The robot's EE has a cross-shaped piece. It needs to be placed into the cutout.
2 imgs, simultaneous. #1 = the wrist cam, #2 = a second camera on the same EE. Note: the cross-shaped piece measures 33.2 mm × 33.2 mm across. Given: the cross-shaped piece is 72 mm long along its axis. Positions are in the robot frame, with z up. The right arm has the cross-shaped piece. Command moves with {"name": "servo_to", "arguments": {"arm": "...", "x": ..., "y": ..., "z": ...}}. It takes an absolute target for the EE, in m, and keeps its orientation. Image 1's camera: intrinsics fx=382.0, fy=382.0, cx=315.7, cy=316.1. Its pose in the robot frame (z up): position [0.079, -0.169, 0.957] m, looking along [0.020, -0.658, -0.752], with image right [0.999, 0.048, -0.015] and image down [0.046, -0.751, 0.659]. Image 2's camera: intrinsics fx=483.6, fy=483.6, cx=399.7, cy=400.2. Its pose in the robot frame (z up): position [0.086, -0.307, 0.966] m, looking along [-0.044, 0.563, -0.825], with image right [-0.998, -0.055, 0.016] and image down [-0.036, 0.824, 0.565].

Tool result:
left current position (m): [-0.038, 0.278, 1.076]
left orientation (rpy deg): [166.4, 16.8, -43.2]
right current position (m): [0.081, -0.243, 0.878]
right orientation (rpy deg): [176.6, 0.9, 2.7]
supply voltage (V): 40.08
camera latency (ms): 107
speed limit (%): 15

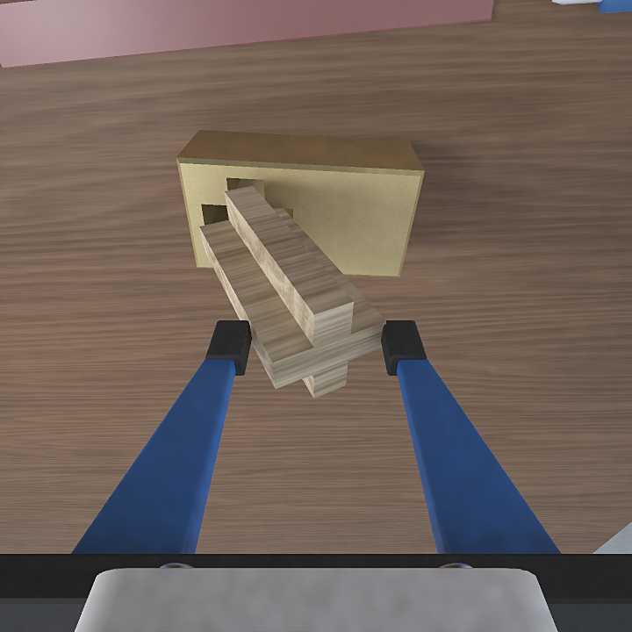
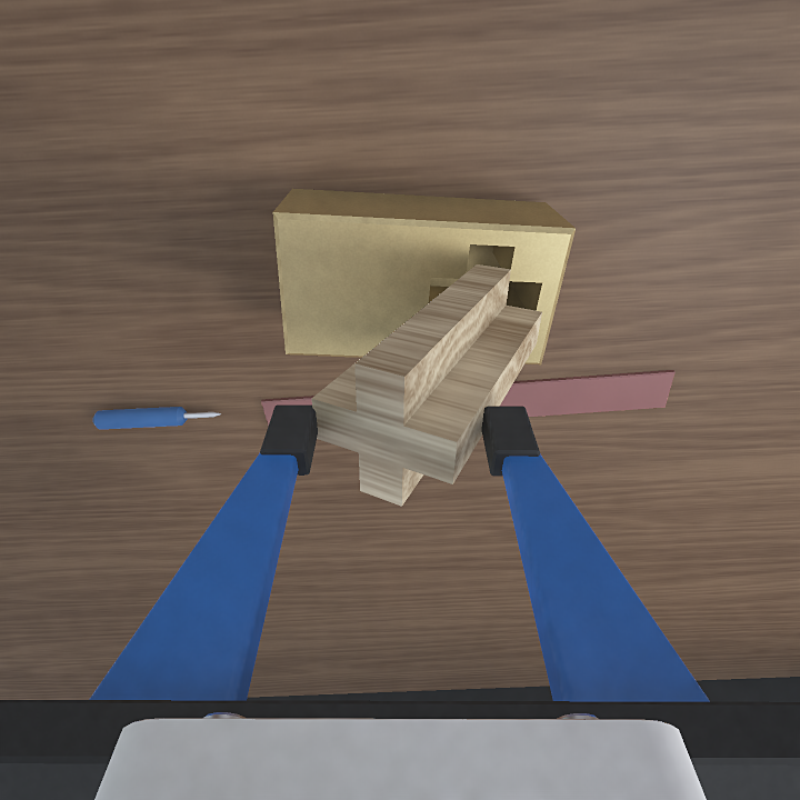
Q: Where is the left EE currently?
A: [-0.038, 0.278, 1.076]
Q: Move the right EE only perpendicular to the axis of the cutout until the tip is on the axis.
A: {"name": "servo_to", "arguments": {"arm": "right", "x": 0.081, "y": -0.245, "z": 0.878}}
